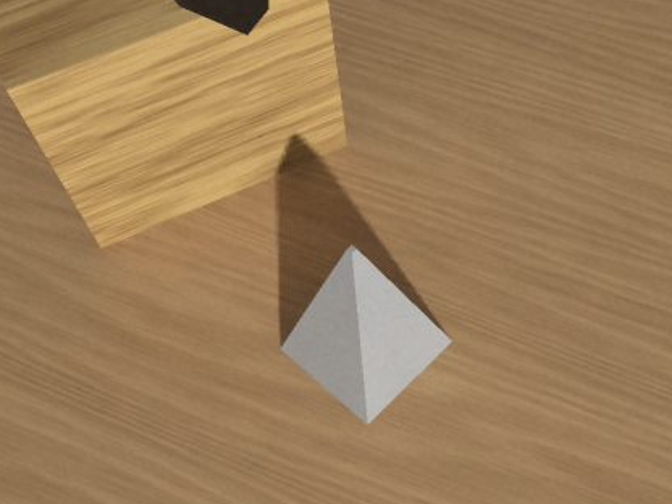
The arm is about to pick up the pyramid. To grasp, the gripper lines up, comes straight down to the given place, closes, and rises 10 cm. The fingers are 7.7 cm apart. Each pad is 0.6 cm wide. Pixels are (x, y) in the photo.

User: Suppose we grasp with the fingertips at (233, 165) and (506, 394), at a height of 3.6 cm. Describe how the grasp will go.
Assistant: It's held firmly, and lifts cleanly.
